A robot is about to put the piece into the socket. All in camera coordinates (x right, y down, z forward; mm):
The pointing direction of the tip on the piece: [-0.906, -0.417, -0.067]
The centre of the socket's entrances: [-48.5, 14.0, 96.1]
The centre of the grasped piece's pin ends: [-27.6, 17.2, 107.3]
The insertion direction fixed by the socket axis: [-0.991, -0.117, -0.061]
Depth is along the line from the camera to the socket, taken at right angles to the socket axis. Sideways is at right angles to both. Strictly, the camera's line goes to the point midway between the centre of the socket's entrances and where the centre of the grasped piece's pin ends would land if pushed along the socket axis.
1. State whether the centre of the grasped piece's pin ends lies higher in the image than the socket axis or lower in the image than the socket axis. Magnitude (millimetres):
higher, 1.1 mm

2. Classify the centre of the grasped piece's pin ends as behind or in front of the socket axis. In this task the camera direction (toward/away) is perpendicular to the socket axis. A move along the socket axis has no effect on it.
behind

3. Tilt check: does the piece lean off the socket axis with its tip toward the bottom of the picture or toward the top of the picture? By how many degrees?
up, 18 degrees

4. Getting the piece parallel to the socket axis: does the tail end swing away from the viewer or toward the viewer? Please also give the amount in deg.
toward, 4 degrees
